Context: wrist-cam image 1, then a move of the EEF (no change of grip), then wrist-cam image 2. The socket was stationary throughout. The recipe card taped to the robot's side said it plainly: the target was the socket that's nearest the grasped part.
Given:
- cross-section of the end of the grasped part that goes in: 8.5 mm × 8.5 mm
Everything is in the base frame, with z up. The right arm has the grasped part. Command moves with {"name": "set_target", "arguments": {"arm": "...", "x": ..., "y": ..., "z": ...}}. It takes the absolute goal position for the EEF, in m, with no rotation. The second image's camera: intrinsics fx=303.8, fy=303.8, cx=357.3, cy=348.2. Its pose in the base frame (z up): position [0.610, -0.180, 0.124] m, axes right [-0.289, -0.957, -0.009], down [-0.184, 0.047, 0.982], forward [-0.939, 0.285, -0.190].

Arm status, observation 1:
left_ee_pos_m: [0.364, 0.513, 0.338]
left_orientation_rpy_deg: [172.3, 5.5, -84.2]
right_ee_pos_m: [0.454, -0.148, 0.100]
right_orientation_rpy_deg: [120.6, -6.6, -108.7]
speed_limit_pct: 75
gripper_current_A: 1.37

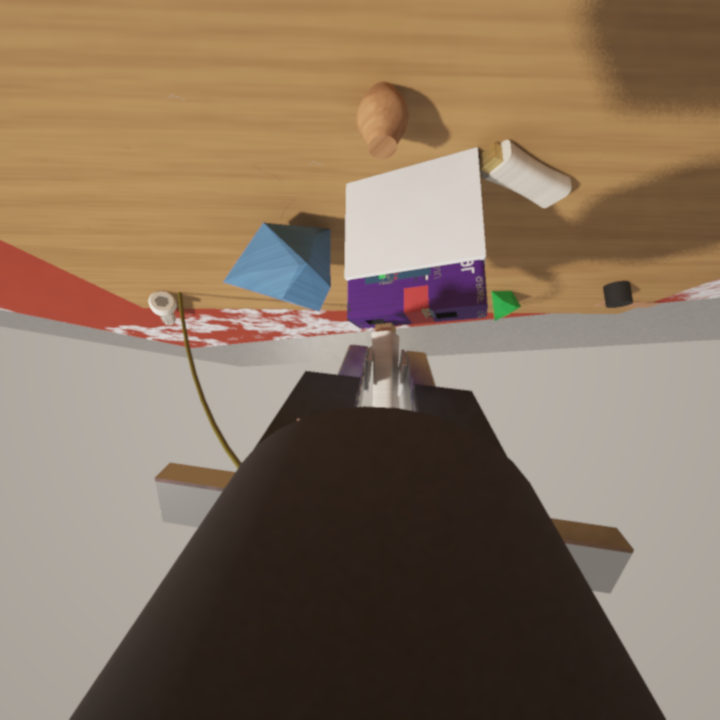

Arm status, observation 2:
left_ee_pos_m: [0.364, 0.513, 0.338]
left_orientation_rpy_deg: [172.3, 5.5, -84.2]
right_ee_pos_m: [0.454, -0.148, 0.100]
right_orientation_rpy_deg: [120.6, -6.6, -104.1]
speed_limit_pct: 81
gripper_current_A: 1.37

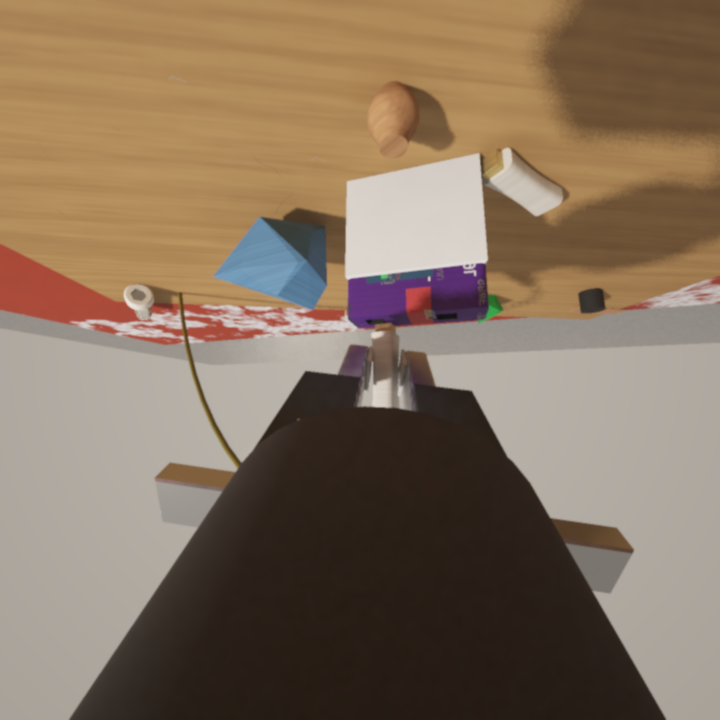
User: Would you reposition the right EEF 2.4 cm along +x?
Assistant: {"name": "set_target", "arguments": {"arm": "right", "x": 0.478, "y": -0.148, "z": 0.100}}
